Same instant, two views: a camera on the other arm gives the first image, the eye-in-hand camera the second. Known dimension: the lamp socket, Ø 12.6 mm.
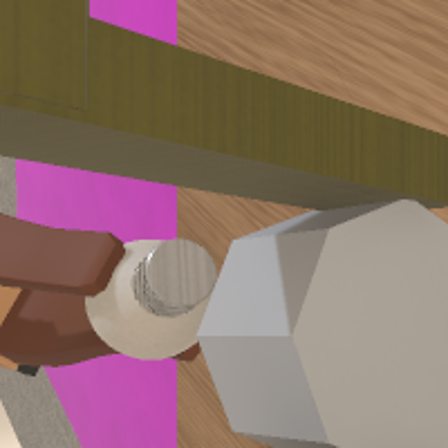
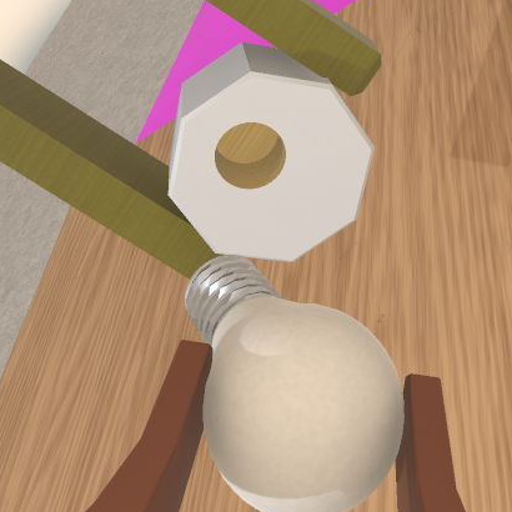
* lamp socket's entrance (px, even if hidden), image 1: (279, 339)
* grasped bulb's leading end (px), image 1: (182, 271)
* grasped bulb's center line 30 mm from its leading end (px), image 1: (147, 303)
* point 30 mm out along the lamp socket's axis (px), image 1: (175, 339)
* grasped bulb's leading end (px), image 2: (221, 289)
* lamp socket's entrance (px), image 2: (250, 156)
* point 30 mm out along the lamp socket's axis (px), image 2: (267, 236)
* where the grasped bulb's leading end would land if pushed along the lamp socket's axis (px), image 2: (215, 206)
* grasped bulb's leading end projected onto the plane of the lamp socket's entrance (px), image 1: (278, 263)
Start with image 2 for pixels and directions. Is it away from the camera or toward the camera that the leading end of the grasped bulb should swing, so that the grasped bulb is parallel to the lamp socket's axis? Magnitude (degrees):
away, 4°
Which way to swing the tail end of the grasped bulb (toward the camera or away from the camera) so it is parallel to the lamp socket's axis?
toward
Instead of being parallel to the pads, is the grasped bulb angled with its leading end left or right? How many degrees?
left, 32°
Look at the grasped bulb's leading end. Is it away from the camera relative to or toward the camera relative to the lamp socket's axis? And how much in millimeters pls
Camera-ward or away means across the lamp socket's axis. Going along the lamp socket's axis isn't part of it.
away, 8.5 mm
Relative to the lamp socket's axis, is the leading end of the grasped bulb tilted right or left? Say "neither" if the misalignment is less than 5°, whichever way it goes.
left
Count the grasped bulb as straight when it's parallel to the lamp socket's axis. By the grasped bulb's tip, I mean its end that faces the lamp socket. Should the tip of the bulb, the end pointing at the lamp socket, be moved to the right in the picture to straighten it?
Yes
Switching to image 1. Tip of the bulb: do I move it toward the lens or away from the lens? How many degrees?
Away from the lens, 16°
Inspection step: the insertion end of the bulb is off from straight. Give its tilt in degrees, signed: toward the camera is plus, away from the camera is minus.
16°
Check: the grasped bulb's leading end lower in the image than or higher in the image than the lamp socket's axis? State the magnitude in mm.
higher, 11.3 mm
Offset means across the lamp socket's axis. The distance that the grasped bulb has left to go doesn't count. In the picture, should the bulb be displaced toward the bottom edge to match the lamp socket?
Yes
